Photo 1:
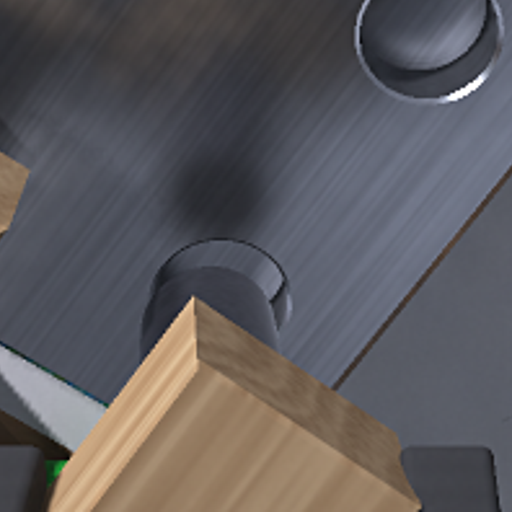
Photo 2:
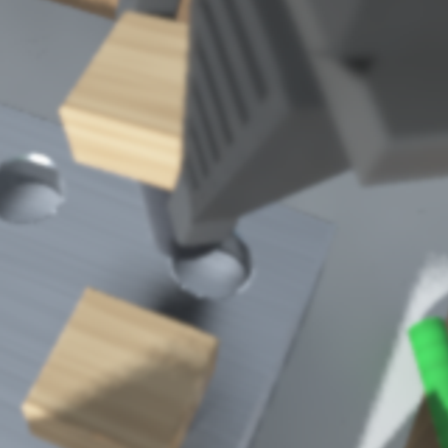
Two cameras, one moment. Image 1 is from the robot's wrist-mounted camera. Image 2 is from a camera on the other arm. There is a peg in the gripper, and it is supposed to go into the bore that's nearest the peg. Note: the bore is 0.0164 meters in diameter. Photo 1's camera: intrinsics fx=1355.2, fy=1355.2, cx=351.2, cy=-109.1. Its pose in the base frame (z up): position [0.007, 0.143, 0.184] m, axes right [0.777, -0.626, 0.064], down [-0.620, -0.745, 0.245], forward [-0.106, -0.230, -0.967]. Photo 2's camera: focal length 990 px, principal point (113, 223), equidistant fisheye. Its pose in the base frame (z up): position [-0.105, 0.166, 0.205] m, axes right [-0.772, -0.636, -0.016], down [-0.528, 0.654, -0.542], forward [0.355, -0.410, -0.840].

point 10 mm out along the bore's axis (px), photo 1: (217, 350)
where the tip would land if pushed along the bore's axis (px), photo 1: (213, 260)
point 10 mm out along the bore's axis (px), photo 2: (216, 233)
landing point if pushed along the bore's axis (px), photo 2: (185, 268)
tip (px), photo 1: (208, 331)
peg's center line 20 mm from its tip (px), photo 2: (175, 160)
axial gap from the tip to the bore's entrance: 15 mm
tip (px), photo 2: (189, 227)
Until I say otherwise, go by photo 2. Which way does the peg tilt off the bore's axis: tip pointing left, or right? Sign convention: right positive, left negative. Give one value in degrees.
9
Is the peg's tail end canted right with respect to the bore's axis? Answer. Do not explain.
no
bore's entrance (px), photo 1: (220, 303)
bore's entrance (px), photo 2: (212, 260)
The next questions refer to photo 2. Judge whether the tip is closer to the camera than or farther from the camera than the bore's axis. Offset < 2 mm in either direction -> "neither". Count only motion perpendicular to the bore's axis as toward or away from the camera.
closer
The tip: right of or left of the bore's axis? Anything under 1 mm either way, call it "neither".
left
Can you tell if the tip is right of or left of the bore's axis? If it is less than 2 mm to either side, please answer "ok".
left
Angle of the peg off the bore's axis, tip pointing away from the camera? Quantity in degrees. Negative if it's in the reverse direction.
-1
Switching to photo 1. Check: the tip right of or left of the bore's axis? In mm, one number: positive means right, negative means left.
-1
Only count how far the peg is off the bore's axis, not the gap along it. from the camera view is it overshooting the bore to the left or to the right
to the left
